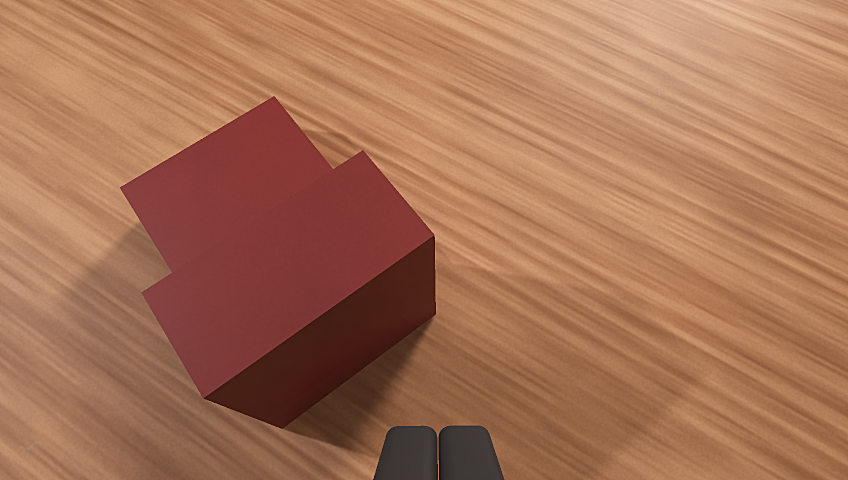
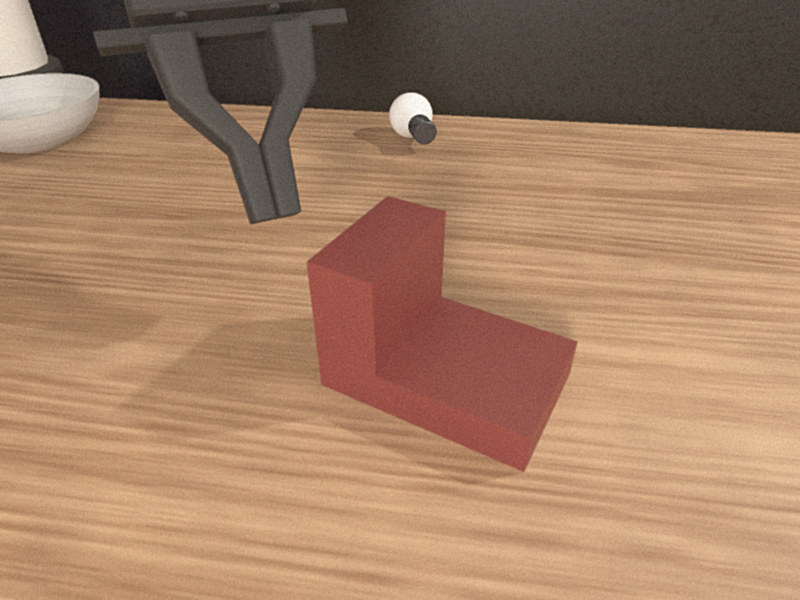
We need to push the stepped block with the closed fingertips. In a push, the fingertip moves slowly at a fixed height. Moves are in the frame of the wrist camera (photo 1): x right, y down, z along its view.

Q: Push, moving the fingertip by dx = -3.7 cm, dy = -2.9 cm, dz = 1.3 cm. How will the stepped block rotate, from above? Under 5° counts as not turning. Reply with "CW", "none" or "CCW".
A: CW

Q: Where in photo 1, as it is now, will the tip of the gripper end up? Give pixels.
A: (261, 309)
